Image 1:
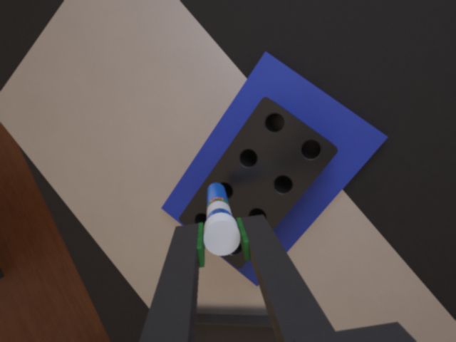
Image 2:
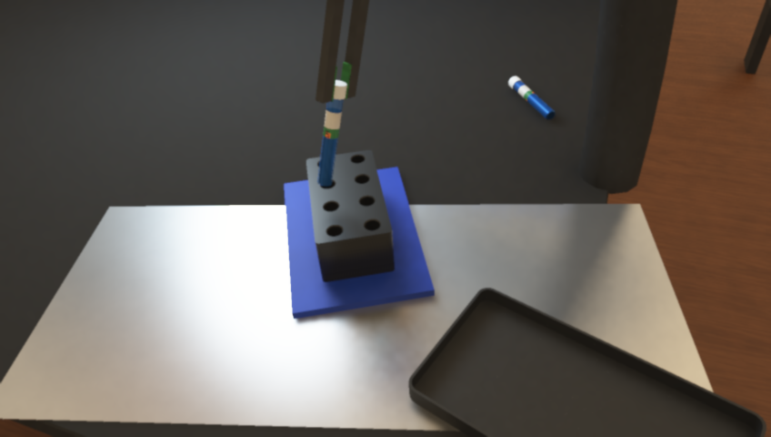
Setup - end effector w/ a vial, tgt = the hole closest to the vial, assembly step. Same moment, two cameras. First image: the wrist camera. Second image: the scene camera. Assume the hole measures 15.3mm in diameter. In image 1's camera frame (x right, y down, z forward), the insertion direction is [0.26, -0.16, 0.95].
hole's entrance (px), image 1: (224, 191)
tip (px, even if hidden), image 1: (216, 191)
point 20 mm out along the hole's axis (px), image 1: (217, 196)
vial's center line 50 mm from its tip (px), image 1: (218, 207)
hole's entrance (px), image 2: (331, 206)
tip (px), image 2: (324, 183)
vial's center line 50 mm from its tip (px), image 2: (330, 137)
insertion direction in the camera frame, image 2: [0.06, 0.74, 0.67]
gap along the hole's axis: 26.3 mm
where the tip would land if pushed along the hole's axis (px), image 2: (327, 203)
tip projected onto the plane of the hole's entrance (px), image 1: (224, 184)

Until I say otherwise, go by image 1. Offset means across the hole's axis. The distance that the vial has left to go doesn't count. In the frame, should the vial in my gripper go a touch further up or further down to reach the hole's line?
down

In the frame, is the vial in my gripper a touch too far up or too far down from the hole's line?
up
